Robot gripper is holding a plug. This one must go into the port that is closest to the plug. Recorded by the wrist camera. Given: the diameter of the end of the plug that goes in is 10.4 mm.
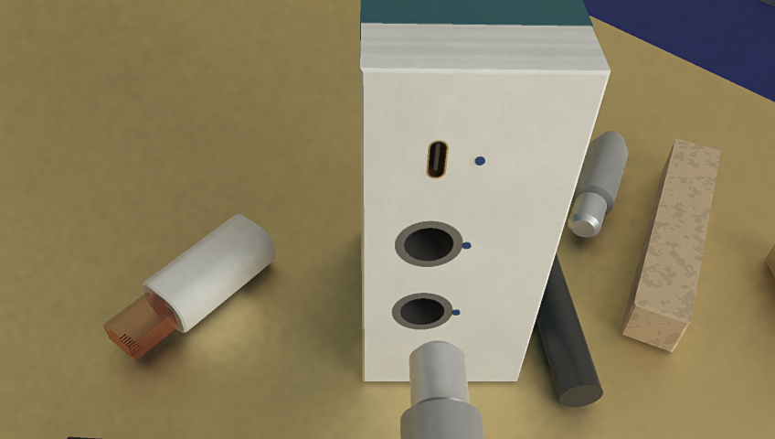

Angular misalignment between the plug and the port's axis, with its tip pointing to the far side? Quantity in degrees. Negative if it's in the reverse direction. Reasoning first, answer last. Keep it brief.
Tip at (436, 351)
10 mm back along its center line: (439, 399)
If it were straight, that would be at (439, 399)
The difference has a component of 0.1 px to the near side
At about 2.84 px/mm, that's 0.1 / 2.84 = 0.0 mm
Its tail end leans asin(0.0 / 10) = 0° that way
Final answer: 0
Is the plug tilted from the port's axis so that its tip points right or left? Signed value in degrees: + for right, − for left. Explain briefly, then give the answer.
Tip at (436, 351)
10 mm back along its center line: (439, 399)
If it were straight, that would be at (439, 399)
The difference has a component of 0.3 px left
At about 5.63 px/mm, that's 0.3 / 5.63 = 0.1 mm
Its tail end leans asin(0.1 / 10) = 1° that way, so its tip points right
Final answer: 1
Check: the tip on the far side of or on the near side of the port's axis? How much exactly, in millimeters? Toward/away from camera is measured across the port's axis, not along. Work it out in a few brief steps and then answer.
Tip at (436, 351), port at (428, 244)
Gap along the axis ≈ 27.0 mm
Pushed straight in, it lands at (428, 244)
Its miss has a component of 0.1 px to the far side
Scale that way ≈ 3.1 px/mm
Offset = 0.1 / 3.1 = 0.0 mm
Final answer: 0.0 mm
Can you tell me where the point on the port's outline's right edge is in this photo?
(453, 242)
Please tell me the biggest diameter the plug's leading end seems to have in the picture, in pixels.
39 px
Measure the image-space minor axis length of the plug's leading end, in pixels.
22 px
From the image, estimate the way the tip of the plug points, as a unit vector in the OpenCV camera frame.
[-0.01, -0.71, 0.70]
